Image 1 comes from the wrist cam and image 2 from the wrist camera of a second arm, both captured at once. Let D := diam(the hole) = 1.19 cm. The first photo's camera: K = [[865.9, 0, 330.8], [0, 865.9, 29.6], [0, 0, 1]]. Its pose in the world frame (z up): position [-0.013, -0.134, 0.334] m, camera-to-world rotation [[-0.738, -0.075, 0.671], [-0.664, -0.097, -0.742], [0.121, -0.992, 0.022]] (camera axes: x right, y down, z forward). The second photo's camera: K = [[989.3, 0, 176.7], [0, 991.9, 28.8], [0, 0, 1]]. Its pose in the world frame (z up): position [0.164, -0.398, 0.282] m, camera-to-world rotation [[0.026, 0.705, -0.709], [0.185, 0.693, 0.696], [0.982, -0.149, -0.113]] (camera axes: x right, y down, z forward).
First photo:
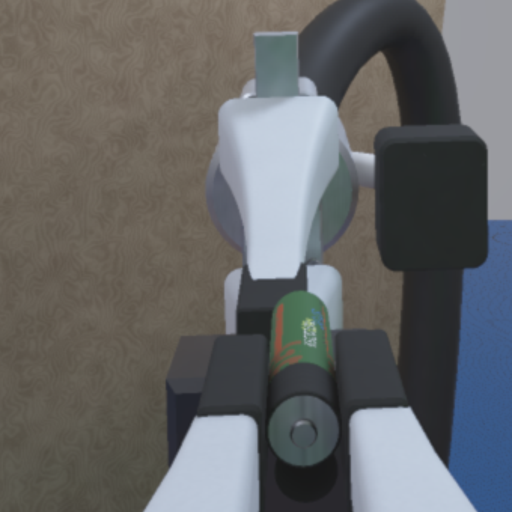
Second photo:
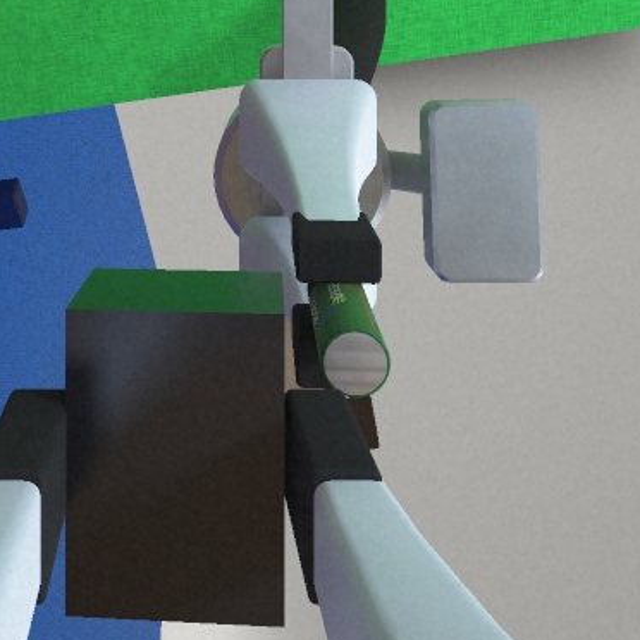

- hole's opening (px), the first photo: [306, 470]
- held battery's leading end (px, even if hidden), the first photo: [300, 318]
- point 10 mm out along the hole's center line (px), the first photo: [307, 500]
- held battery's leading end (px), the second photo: [355, 363]
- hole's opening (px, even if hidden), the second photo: [165, 357]
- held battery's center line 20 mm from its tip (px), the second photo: [344, 324]
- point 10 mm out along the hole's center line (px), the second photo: [171, 336]
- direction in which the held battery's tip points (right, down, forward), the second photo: [-0.09, 0.00, -1.00]
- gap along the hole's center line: 0 mm
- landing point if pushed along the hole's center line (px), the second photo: [355, 364]
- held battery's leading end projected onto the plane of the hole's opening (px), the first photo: [300, 317]

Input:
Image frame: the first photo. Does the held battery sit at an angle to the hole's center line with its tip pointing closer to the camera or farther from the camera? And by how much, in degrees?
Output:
0 deg

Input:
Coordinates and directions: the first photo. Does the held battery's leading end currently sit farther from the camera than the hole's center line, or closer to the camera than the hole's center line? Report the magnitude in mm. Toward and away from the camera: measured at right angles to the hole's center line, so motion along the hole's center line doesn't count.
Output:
29 mm closer

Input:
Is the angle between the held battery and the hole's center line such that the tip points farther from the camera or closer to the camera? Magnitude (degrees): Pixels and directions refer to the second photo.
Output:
0 deg
